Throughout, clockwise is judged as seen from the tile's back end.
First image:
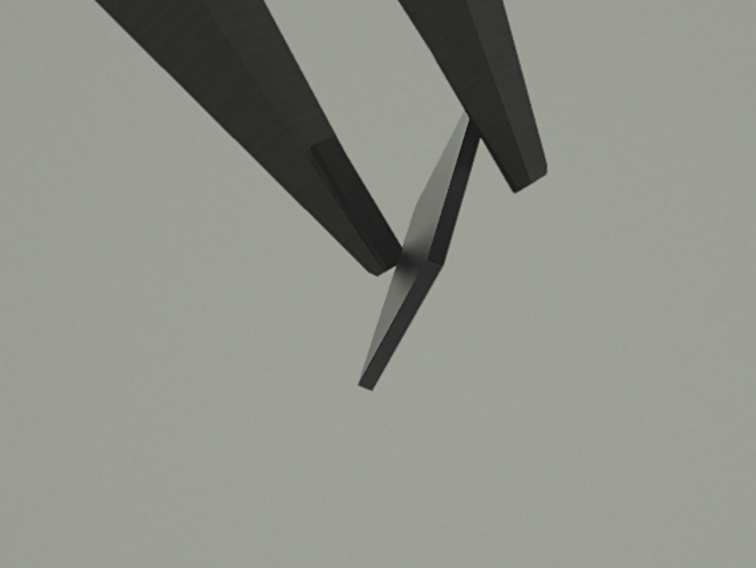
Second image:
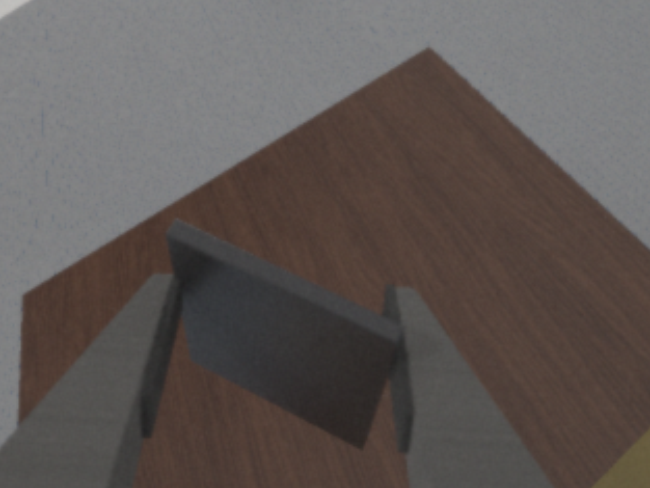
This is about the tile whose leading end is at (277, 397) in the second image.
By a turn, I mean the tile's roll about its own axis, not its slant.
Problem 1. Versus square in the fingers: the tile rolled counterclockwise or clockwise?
Clockwise

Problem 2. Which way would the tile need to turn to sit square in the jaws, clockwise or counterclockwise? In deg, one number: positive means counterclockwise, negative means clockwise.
24
